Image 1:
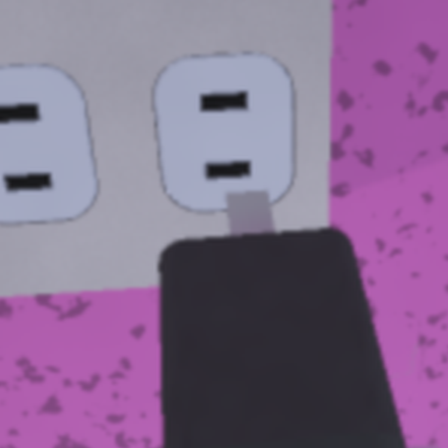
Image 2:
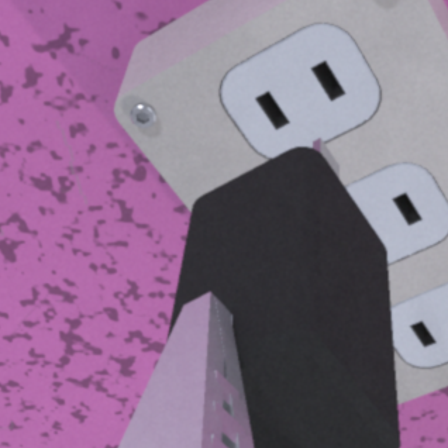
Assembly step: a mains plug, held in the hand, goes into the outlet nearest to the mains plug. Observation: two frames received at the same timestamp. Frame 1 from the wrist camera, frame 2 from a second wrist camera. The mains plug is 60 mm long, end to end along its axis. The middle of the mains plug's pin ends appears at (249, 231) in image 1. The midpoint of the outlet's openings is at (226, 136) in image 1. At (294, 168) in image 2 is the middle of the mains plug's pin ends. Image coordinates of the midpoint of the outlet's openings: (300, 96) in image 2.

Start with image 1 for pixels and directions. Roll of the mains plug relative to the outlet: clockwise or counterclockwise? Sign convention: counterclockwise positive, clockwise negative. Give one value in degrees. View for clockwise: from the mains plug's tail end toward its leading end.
1
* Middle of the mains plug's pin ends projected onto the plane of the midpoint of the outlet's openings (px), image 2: (298, 87)
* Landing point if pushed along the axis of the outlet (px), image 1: (236, 139)
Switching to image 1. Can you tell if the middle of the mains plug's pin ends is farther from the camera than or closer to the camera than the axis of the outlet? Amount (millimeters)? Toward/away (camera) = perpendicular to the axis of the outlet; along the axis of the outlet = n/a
Farther, 1 mm
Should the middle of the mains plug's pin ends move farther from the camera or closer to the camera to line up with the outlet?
Closer
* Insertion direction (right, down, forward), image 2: [0.03, -0.68, 0.73]
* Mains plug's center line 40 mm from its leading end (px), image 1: (273, 405)
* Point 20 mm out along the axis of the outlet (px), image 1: (233, 197)
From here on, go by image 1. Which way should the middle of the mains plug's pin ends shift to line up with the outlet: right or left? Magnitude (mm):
Left, 2 mm
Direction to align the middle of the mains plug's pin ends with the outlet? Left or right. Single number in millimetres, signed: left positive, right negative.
2
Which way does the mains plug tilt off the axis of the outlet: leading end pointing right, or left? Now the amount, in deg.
0°
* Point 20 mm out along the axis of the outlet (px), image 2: (297, 150)
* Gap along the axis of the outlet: 29 mm
